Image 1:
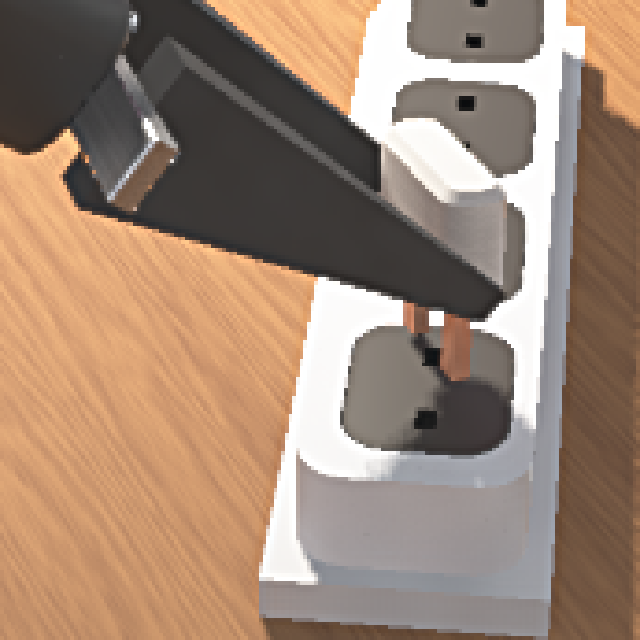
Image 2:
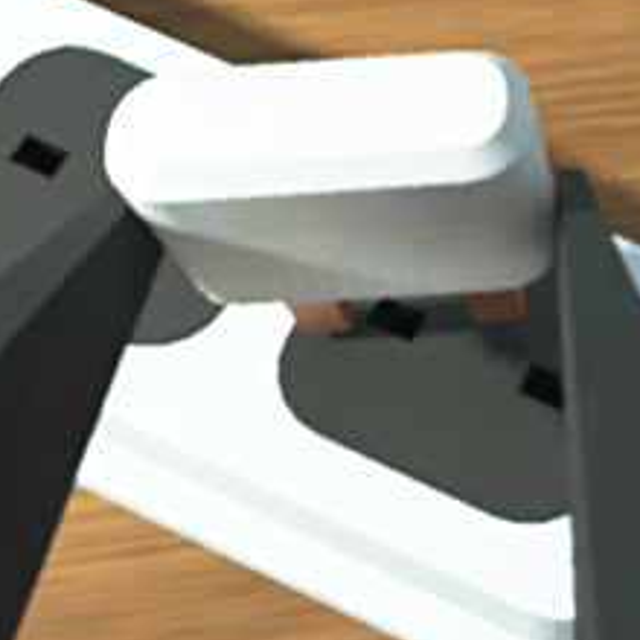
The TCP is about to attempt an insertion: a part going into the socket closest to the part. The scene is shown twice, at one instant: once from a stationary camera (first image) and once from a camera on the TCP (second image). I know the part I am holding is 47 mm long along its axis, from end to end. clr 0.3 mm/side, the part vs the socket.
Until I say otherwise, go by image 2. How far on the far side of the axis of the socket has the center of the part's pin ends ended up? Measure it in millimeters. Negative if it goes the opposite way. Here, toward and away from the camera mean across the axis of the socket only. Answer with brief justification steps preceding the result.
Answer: Image 2: lower end at (414, 313), socket at (472, 352)
Image 1: lower end at (435, 351), socket at (429, 387)
Let g be the gap along the axis, d the offset away from image 2's camera, and s the offset to the right in image 2
s ≈ -6.4 mm
In image 2 it looks 5.8 mm out along the axis: 0.35 g + 0.94 d + 0.05 s = 5.8
In image 1 it looks 7.9 mm out along the axis: 0.79 g + 0.33 d - 0.51 s = 7.9
Solving: g = 3.7 mm, d = 5.1 mm
So: 5.1
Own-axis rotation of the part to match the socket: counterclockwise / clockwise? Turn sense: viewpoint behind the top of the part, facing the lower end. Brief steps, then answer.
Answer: Across its lower end, its midline runs from (304, 320) to (524, 306)
Matched to the socket, that would run from (319, 276) to (512, 352)
So it's rolled about 27° counterclockwise
So: clockwise
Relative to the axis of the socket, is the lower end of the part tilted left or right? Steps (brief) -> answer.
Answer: Lower end at (414, 313)
30 mm back along its center line: (356, 198)
If it were straight, that would be at (393, 211)
The difference has a component of 34.2 px left
At about 9.39 px/mm, that's 34.2 / 9.39 = 3.6 mm
Its top leans asin(3.6 / 30) = 7° that way, so its lower end points right
So: right
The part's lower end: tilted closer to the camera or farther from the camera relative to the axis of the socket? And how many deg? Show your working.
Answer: Lower end at (414, 313)
30 mm back along its center line: (356, 198)
If it were straight, that would be at (393, 211)
The difference has a component of 19.9 px farther from the camera
At about 8.22 px/mm, that's 19.9 / 8.22 = 2.4 mm
Its top leans asin(2.4 / 30) = 5° that way, so its lower end points closer to the camera
So: closer, 5°
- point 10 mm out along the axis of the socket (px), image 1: (431, 350)
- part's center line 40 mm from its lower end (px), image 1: (442, 185)
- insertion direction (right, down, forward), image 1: [-0.04, 0.83, 0.56]
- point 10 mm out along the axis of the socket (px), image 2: (468, 324)
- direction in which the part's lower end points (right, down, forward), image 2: [0.05, 0.47, 0.88]
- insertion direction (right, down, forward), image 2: [-0.09, 0.42, 0.90]
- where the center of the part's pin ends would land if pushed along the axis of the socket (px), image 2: (416, 324)
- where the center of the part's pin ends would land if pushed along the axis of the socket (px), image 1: (434, 364)
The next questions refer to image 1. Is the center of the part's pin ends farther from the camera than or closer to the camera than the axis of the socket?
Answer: farther
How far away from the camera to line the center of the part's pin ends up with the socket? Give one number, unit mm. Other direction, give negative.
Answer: -8.2
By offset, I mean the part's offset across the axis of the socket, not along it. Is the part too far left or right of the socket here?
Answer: right
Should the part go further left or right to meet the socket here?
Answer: left
